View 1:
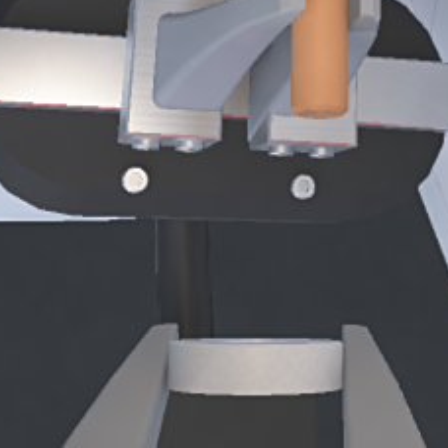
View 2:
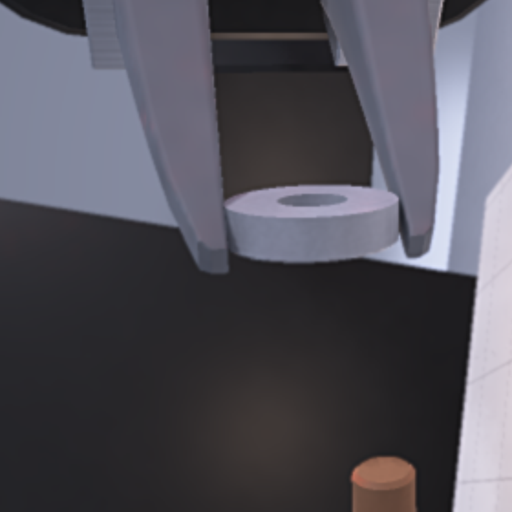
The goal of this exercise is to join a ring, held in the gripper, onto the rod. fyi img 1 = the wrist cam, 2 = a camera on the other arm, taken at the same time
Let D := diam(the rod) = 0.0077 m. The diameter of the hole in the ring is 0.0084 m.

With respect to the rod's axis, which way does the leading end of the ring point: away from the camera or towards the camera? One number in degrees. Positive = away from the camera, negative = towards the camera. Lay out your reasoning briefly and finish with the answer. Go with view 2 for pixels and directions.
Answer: If it were straight, the ring would be seen about 76° from end-on
It's seen about 77° from end-on
Its back end leans 77 - 76 = 1° away from the camera, so its leading end points towards the camera
Answer: -1
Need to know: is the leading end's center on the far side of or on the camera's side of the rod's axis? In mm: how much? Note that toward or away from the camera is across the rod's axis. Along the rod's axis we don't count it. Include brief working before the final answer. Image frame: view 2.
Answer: View 2: leading end at (313, 241), rod at (383, 469)
View 1: leading end at (256, 341), rod at (319, 114)
Let g be the gap along the axis, d the offset away from view 2's camera, and s the offset to the right in view 2
s ≈ -7.8 mm
In view 2 it looks 26.3 mm out along the axis: 0.88 g + 0.47 d + 0.02 s = 26.3
In view 1 it looks 26.6 mm out along the axis: 0.98 g - 0.18 d + 0.03 s = 26.6
Solving: g = 28.1 mm, d = 3.7 mm
Answer: 3.7 mm to the far side
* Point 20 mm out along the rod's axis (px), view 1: (318, 271)
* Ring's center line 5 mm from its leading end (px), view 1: (255, 386)
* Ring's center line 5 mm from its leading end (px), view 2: (312, 199)
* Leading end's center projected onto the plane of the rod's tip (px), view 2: (319, 459)
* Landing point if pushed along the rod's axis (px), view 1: (263, 107)
